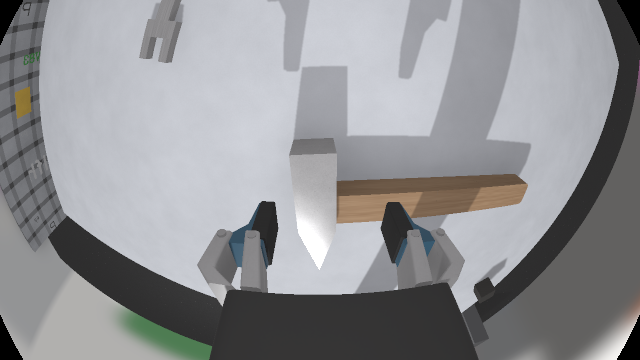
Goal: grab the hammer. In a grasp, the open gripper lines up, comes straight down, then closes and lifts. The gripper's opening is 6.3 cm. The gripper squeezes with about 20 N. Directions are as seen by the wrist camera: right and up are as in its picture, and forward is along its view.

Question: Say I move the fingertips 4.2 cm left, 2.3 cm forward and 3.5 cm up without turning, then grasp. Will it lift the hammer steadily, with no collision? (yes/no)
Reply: no

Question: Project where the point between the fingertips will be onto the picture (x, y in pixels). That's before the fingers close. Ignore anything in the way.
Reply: [269, 160]

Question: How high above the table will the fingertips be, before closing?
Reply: 1.1 cm

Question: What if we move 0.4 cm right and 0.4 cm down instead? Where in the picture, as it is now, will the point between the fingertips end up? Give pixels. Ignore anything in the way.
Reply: [338, 223]

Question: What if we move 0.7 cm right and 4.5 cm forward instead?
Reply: [337, 207]
